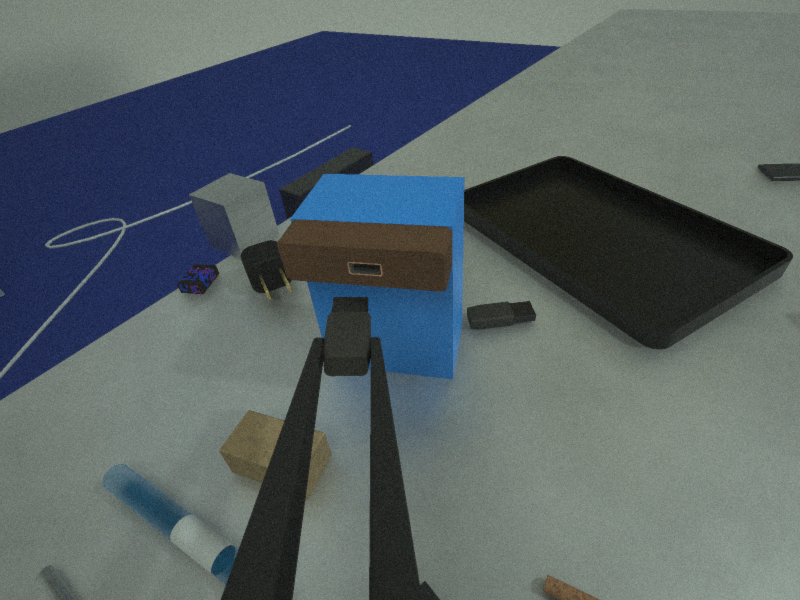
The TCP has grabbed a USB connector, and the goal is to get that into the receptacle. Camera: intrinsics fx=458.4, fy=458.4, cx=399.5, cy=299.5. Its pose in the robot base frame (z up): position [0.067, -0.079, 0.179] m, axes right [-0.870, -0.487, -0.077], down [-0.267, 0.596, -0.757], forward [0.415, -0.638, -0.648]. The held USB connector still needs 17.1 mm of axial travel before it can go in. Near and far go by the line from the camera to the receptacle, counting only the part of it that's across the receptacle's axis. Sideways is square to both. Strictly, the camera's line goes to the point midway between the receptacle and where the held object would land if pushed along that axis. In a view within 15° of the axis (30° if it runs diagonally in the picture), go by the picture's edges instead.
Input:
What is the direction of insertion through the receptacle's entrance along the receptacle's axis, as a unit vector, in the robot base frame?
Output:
[0.29, -0.96, 0.00]
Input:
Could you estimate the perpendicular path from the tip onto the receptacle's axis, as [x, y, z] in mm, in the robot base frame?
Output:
[-0.5, -0.2, 1.7]
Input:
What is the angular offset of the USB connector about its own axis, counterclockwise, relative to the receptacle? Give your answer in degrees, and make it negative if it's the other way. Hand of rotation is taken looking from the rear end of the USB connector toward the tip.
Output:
-5
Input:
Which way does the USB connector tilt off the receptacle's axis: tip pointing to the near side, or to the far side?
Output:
far side
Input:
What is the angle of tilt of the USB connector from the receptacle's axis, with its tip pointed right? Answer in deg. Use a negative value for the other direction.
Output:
-10
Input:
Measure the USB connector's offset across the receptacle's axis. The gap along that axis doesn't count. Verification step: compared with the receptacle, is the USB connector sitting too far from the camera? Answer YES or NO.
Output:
YES
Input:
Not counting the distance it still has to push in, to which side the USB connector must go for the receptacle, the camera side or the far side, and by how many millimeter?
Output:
To the camera side, 1.7 mm.
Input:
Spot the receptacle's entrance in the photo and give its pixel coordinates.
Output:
(365, 269)
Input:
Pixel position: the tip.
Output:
(351, 302)
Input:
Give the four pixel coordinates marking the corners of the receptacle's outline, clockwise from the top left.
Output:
(348, 262), (380, 265), (381, 275), (350, 272)
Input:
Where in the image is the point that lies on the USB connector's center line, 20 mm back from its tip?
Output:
(348, 335)
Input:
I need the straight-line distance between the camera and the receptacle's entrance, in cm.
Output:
17.2 cm
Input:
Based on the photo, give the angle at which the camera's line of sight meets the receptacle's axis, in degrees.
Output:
41
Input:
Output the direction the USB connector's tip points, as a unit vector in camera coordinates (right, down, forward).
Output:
[-0.05, -0.51, 0.86]
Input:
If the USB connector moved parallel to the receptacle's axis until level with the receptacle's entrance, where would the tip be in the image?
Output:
(364, 272)
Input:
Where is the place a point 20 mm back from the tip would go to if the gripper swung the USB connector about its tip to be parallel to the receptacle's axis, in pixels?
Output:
(332, 343)
